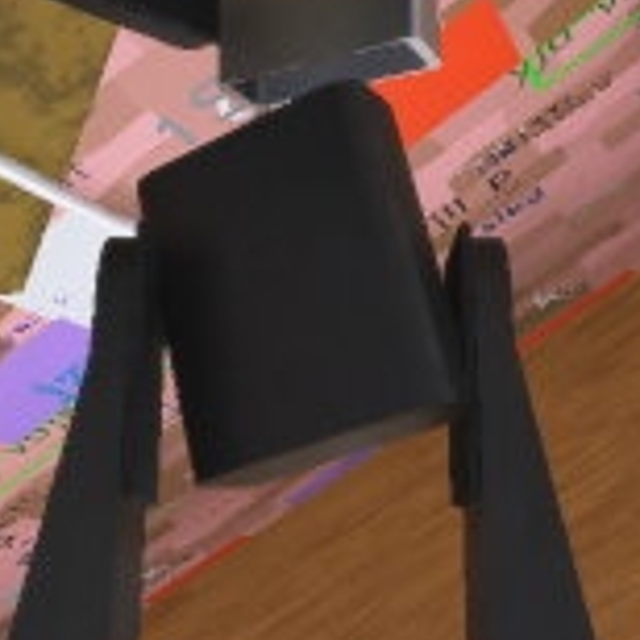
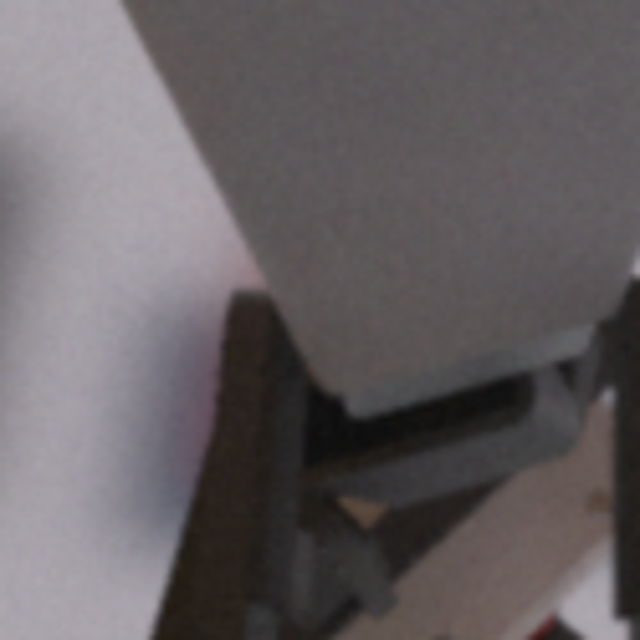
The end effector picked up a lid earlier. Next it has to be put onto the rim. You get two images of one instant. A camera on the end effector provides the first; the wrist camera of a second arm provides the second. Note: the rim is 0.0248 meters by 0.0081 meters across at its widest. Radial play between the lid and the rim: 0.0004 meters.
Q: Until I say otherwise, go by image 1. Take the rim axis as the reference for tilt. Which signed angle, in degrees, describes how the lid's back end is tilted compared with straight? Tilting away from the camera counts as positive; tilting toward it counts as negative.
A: -6°
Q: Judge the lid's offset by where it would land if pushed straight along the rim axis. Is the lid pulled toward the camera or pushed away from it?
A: pushed
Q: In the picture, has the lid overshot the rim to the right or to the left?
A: It has overshot to the left.
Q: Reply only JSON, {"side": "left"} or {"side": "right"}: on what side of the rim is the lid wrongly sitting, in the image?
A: {"side": "left"}
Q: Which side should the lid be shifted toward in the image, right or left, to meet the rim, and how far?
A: Right, 7.4 mm
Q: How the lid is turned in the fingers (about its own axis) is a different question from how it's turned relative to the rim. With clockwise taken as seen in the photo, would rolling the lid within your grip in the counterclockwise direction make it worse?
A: Yes
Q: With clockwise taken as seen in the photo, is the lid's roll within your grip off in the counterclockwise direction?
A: Yes
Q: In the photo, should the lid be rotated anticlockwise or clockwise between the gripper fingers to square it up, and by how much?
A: It should be rotated 28° clockwise between the fingers.
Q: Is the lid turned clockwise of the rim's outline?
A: No.
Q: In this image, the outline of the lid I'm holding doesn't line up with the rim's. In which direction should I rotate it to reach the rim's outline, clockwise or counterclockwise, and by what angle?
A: Clockwise, 2°.
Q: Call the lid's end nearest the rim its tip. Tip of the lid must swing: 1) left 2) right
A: 2
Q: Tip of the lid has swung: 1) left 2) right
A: 1
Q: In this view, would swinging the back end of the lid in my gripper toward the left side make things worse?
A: No
